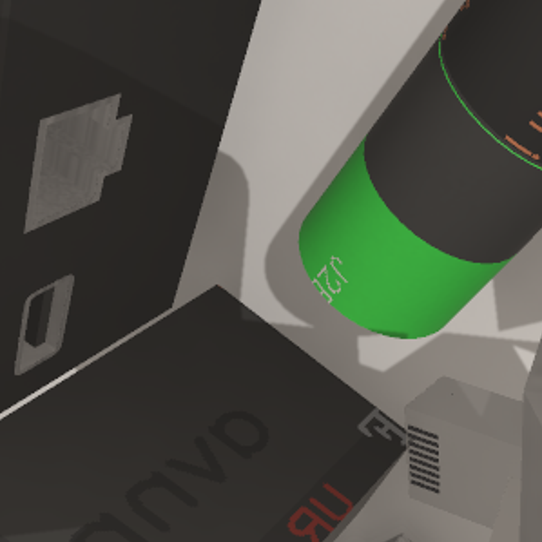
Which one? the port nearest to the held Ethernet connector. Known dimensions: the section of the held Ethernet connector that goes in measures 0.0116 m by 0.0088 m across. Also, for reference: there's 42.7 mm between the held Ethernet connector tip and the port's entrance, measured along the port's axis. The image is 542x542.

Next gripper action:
Swing the held Ethernet connector's rear end 14 degrees down in the image and 24 degrees away from the camera, pivoting on its tip. Shift the held Ethernet connector 2.1 mm up in the image and 4.6 mm toward the camera. Then guide it straight in.
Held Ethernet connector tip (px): (424, 435)
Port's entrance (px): (72, 163)
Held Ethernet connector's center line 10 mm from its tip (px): (508, 465)
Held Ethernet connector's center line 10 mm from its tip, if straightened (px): (503, 490)
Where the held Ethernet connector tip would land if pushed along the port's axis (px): (78, 194)
